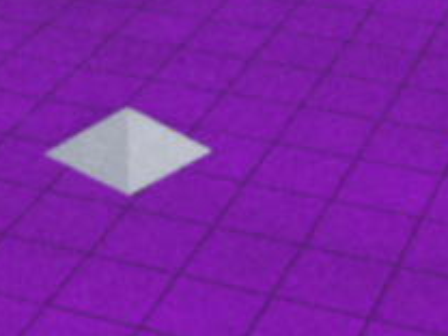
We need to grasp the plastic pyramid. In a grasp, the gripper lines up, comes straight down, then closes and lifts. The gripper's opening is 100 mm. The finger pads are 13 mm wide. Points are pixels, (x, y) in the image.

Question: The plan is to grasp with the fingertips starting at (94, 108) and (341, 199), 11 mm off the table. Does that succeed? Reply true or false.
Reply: false
